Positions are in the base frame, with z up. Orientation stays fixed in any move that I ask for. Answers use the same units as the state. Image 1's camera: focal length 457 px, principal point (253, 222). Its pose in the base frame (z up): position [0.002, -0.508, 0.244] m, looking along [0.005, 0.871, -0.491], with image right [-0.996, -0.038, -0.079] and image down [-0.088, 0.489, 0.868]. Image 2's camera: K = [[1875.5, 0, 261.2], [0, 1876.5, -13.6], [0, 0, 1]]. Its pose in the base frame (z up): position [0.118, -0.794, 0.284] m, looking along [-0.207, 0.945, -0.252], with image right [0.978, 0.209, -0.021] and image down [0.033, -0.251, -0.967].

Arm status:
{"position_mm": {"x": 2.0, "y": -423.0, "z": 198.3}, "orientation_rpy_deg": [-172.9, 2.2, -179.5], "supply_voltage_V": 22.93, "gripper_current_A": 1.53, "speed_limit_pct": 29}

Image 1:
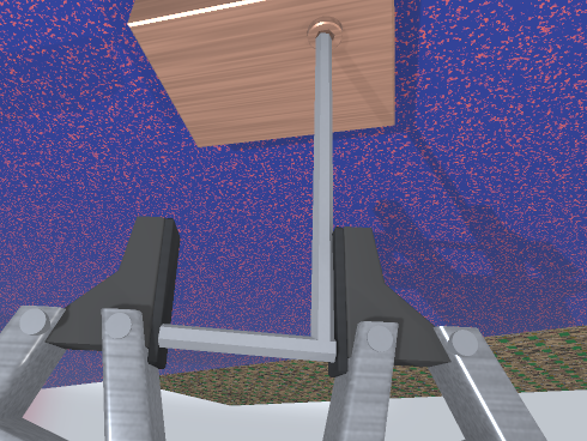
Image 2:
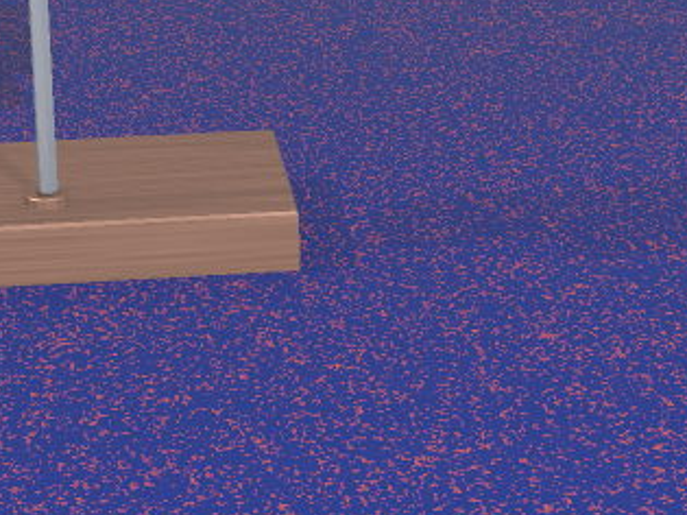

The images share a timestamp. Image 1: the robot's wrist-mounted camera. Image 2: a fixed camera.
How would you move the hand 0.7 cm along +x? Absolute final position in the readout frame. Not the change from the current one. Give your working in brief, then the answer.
Now at {"x": 2.0, "y": -423.0, "z": 198.3}
Move by {"x": 7.0, "y": 0.0, "z": 0.0}
x: 2.0 + 7.0 = 9.0
y: -423.0 + 0.0 = -423.0
z: 198.3 + 0.0 = 198.3
Final answer: {"x": 9.0, "y": -423.0, "z": 198.3}
